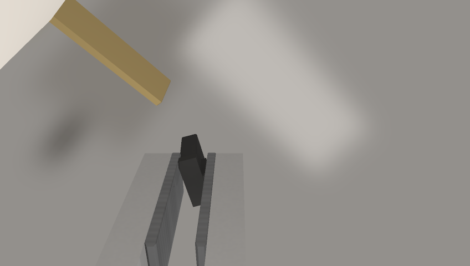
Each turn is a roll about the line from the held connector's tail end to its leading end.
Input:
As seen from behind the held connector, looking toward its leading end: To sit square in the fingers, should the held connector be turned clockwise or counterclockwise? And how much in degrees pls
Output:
13 deg clockwise

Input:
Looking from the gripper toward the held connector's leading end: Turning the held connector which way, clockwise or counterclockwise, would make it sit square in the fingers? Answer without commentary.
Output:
Clockwise

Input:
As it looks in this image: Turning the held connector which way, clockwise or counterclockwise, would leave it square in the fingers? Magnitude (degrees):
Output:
13 deg clockwise
